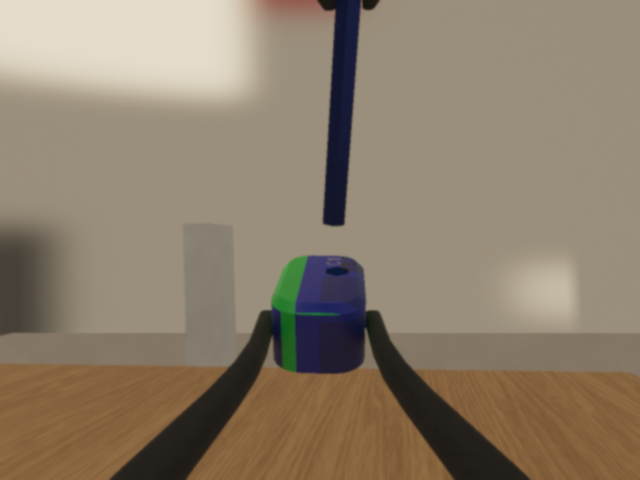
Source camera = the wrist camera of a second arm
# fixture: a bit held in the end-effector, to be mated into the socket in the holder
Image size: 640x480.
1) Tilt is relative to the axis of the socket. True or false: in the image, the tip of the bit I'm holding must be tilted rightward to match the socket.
True
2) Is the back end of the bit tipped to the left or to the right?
right
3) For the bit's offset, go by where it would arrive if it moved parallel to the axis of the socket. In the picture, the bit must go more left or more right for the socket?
More right
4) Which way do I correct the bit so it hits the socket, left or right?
right
